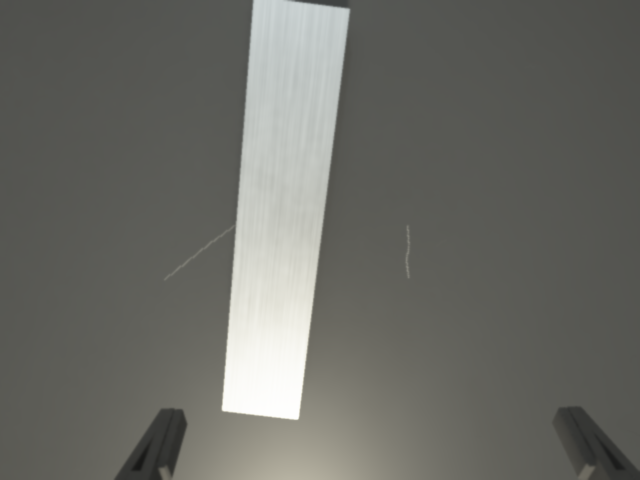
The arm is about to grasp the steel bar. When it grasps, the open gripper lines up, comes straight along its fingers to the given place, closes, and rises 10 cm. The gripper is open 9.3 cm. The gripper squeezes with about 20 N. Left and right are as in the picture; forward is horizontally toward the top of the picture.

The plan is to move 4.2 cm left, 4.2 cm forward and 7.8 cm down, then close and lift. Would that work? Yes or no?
Yes

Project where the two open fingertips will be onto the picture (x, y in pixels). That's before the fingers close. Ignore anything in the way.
(136, 201) and (365, 198)

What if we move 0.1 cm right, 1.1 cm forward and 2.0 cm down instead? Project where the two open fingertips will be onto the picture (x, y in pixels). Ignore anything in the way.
(208, 338) and (529, 336)
